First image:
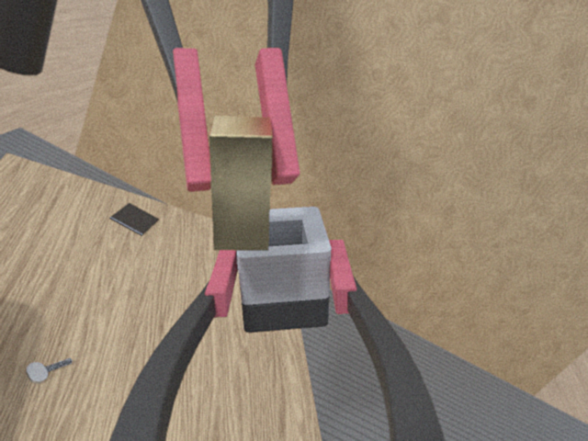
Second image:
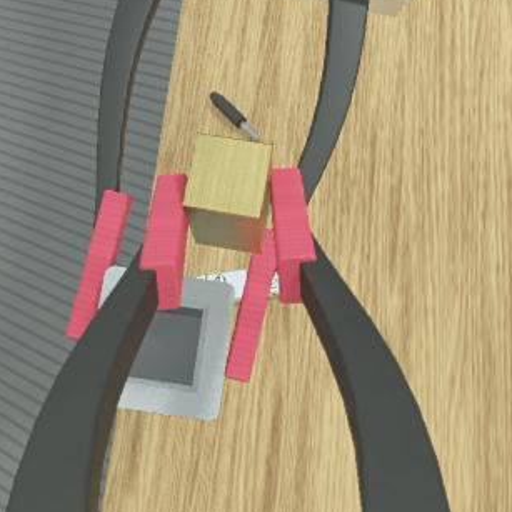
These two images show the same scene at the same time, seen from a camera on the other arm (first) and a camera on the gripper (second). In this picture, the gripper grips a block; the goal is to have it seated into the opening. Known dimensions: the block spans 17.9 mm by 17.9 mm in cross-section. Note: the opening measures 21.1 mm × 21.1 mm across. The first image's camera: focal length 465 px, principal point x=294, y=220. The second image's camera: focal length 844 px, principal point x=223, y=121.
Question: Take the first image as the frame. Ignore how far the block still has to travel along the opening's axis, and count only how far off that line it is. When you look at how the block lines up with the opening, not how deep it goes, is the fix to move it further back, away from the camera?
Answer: Yes

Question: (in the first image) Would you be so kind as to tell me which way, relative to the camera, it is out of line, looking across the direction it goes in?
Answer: Toward the camera

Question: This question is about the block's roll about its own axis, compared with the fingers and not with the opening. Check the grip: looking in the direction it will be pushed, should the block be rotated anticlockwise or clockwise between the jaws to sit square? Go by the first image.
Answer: It should be rotated anticlockwise between the jaws.

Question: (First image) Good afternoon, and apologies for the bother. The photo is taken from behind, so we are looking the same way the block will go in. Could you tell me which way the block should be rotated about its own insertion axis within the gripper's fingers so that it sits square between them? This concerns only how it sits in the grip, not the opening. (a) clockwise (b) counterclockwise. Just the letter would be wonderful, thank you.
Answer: b

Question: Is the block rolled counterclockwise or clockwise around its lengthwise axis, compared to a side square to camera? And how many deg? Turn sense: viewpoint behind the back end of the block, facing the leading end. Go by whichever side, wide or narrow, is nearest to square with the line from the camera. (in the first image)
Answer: 2° clockwise

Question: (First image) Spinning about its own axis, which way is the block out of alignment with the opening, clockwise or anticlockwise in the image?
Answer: It's out clockwise.

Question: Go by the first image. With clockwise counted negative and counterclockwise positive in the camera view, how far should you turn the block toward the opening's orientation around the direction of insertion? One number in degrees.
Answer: +2°

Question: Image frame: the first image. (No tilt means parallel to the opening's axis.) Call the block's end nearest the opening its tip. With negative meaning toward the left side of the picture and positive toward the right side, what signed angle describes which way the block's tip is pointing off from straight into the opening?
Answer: -4°

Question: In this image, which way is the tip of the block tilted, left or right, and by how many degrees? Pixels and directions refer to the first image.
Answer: Left, 4 degrees
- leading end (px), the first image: x=242, y=236
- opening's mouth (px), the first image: x=281, y=230
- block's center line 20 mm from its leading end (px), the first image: x=241, y=184
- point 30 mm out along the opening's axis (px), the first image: x=279, y=165
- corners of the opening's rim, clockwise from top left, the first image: x=255, y=219, x=302, y=216, x=308, y=241, x=257, y=245
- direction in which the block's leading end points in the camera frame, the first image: [-0.05, 0.86, 0.50]
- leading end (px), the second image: x=234, y=217
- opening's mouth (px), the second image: x=160, y=341
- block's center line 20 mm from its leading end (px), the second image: x=231, y=197
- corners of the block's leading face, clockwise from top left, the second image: x=208, y=180, x=272, y=191, x=261, y=255, x=195, y=243
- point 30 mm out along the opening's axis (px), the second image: x=153, y=329
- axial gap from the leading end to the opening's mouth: 19 mm
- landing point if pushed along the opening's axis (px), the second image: x=232, y=232
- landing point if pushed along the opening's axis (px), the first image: x=245, y=280

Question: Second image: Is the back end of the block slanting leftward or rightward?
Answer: It slants leftward.

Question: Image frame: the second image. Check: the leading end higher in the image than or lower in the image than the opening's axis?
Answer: higher

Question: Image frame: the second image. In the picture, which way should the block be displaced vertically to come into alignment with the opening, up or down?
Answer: Down
